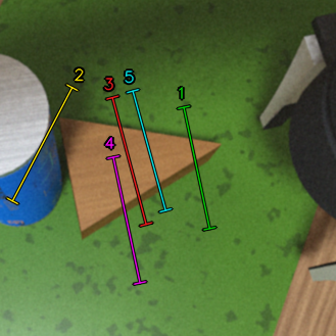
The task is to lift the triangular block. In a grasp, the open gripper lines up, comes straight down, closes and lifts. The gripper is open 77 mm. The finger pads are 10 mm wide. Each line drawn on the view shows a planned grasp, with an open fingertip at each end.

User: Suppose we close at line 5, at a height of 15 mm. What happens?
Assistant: It's held firmly, and lifts cleanly.
